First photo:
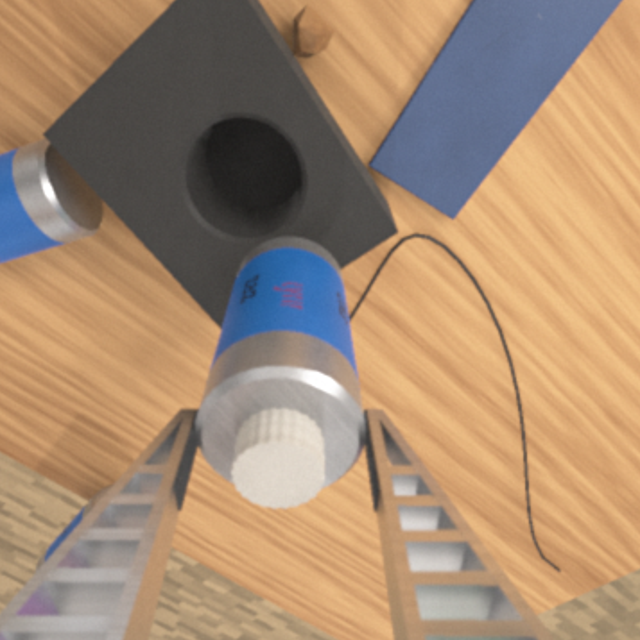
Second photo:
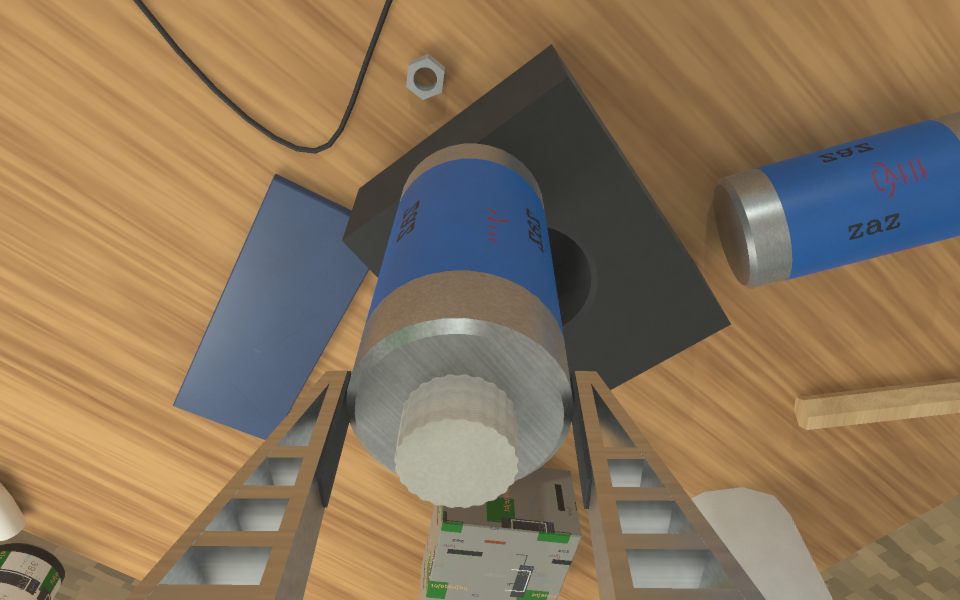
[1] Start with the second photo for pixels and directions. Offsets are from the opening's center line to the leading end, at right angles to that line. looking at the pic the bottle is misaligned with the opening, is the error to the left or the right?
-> to the left
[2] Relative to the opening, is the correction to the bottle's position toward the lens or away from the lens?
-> Away from the lens
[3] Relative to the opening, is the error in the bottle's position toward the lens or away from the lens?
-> Toward the lens
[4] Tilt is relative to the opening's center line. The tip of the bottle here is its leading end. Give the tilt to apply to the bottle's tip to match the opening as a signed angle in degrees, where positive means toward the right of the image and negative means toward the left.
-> -2°
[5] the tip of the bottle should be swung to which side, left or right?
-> left
